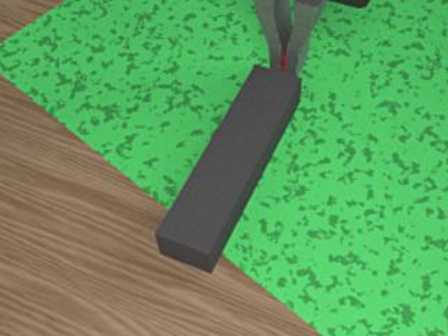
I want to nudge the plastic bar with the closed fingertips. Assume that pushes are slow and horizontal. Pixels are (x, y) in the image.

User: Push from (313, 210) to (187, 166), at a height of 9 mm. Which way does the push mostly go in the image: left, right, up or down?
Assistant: left

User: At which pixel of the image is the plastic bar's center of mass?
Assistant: (234, 161)

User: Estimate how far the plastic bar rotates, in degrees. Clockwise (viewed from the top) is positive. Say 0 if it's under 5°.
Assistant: 34
